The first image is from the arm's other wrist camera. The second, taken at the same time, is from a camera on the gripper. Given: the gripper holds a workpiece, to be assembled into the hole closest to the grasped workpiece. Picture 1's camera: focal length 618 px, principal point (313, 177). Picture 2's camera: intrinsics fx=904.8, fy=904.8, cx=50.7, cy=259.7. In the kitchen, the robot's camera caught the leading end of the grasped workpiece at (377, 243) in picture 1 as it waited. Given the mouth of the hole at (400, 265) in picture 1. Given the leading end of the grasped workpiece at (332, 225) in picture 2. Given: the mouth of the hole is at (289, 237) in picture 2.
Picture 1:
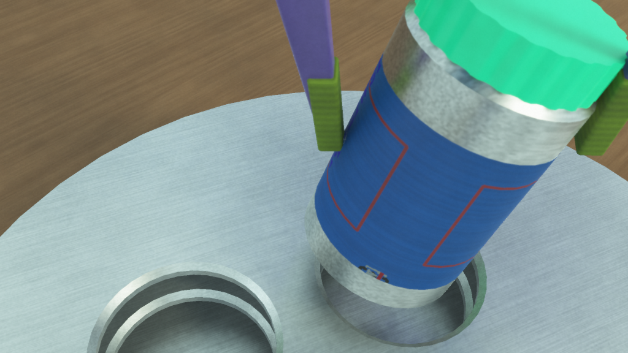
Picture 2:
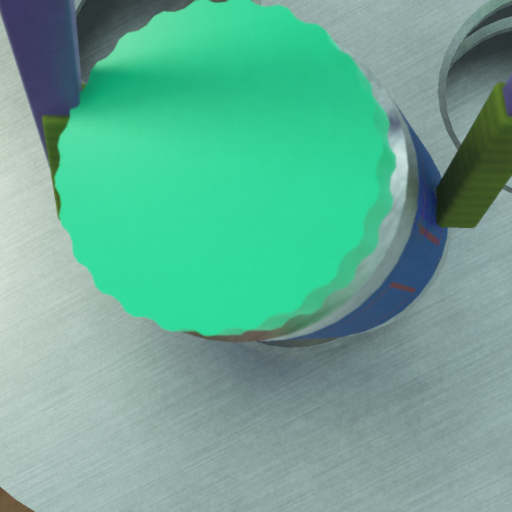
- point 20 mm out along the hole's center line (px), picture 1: (411, 230)
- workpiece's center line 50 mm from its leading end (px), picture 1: (454, 123)
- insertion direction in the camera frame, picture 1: [-0.06, 0.64, 0.76]
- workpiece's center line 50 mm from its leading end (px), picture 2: (273, 197)
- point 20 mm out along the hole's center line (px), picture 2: (292, 215)
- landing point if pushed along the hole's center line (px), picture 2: (328, 237)
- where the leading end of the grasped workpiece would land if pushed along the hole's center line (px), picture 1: (373, 262)

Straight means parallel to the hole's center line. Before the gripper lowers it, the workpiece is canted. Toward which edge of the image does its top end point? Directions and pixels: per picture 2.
Left

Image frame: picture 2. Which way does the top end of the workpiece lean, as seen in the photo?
Left

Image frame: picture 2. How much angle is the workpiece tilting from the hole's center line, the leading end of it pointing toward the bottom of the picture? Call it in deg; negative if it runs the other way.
-7

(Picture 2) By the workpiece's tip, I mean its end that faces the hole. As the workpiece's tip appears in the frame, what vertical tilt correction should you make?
Tip tilted down

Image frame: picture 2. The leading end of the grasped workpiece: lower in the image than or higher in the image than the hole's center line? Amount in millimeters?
lower, 0.5 mm

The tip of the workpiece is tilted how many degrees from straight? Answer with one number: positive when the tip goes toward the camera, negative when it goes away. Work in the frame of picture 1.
+11°
